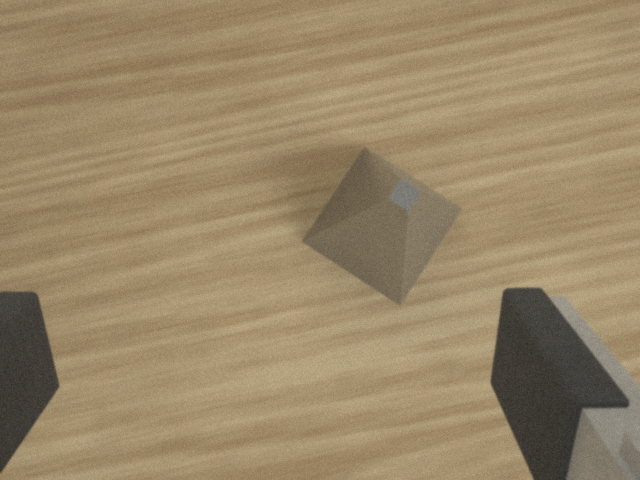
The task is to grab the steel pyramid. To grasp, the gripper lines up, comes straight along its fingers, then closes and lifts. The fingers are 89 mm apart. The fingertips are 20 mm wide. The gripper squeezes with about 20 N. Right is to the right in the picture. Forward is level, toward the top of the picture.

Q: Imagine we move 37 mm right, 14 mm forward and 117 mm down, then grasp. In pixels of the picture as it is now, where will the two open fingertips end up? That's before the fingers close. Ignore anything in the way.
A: [279, 289] and [494, 287]

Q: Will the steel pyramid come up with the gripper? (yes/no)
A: no

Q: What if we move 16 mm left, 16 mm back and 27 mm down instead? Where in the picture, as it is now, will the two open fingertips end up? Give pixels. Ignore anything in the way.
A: [33, 399] and [397, 397]

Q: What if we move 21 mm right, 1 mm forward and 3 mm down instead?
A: [160, 333] and [593, 330]
